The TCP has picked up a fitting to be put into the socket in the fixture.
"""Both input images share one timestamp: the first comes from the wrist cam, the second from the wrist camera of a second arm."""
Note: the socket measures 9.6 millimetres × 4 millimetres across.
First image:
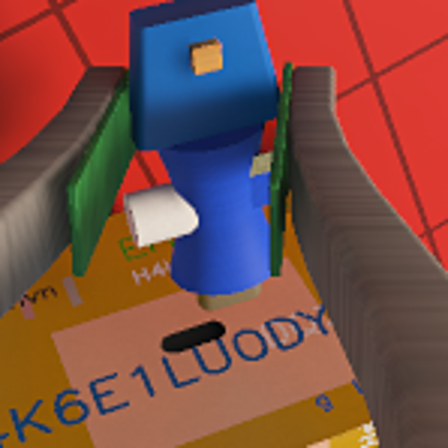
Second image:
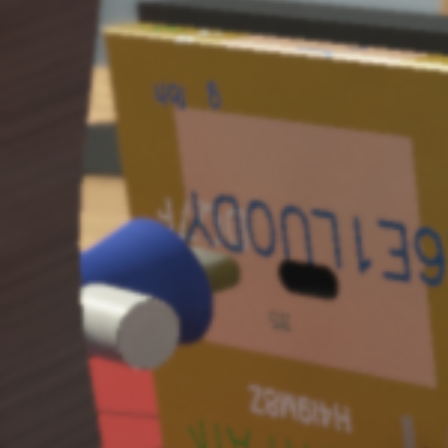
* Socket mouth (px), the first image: [193, 337]
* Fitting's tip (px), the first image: [230, 297]
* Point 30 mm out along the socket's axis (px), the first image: [174, 171]
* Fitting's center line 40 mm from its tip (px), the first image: [197, 46]
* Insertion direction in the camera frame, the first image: [0.02, 0.82, 0.57]
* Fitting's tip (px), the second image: [212, 265]
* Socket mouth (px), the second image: [308, 279]
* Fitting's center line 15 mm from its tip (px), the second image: [89, 306]
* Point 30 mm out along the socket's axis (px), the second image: [58, 344]
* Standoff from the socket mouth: 7.8 mm
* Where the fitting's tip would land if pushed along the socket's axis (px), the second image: [273, 251]
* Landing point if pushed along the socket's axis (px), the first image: [233, 337]
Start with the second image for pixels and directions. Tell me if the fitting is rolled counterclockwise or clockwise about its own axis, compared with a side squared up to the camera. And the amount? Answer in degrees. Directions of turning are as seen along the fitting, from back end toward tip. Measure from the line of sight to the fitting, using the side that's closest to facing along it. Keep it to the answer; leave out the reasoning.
Clockwise, 21.9 degrees
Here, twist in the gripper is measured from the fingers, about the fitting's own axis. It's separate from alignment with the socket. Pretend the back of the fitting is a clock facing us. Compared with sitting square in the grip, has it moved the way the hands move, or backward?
It has moved backward, 21.7°.
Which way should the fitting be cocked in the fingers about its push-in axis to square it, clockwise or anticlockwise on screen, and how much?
clockwise, 21.7°
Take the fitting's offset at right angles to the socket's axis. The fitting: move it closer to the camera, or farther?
Closer
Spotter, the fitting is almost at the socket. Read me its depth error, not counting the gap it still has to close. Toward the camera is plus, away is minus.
-4.3 mm
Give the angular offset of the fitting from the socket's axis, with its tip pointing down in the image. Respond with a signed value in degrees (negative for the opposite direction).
-4.1
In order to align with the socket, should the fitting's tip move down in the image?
Yes
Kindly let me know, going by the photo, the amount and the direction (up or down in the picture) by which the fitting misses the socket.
Up, 3.9 mm
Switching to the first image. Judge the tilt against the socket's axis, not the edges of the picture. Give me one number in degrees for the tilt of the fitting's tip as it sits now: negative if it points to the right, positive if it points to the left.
-1.7°
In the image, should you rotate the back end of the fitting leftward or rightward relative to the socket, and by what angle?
Rightward, 1.7°
